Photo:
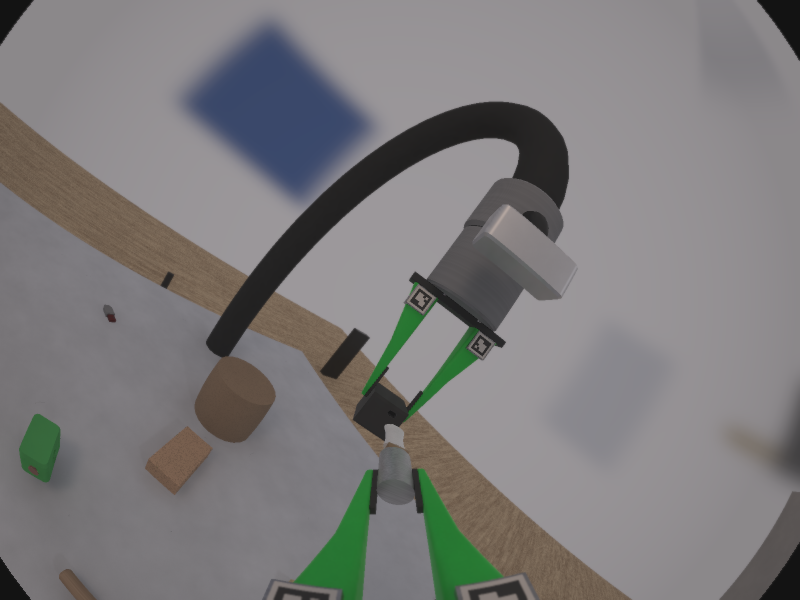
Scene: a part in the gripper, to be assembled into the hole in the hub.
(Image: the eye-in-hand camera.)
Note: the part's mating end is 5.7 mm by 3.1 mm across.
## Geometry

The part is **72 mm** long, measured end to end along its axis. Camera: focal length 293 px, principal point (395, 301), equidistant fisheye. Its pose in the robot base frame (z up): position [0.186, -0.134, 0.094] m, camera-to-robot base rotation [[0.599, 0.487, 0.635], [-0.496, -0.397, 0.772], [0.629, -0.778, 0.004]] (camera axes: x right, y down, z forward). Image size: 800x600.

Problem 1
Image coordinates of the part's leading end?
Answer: (394, 427)

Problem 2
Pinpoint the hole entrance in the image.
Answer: (391, 414)

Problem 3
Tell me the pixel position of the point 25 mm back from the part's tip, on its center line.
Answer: (394, 444)

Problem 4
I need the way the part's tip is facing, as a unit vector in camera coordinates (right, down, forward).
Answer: [-0.01, 0.03, 1.00]

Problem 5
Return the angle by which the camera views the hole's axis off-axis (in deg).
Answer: 17.5 degrees

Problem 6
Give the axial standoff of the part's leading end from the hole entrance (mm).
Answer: 28.9 mm

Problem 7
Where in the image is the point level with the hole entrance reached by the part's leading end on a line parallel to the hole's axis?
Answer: (392, 414)

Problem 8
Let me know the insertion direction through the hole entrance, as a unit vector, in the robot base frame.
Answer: [0.64, 0.76, -0.09]

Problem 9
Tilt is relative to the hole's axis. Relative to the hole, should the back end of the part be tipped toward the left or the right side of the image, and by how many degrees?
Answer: Toward the right side, 2.8 degrees

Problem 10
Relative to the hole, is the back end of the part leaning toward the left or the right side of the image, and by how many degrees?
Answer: Toward the left side, 2.8 degrees

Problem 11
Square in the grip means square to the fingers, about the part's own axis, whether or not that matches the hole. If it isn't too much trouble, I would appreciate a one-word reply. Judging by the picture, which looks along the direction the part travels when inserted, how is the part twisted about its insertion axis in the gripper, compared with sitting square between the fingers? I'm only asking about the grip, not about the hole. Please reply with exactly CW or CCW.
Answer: CW

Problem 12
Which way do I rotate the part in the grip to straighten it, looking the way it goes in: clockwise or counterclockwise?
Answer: counterclockwise

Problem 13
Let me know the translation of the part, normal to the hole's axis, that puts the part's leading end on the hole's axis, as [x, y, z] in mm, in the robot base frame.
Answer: [0.0, 0.0, -0.3]

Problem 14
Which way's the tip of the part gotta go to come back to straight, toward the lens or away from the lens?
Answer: Away

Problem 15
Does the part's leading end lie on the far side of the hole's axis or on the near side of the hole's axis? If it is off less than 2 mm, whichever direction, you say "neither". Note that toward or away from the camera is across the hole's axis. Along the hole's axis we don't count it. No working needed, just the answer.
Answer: neither

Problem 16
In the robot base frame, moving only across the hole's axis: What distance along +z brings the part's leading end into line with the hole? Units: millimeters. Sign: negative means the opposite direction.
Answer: -0.3

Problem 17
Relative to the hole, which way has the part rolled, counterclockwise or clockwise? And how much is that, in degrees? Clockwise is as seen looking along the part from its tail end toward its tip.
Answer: Can't tell exactly from this view: probably between 13.0 degrees clockwise and 19.0 degrees counterclockwise. I'd look again from closer, or from another side.
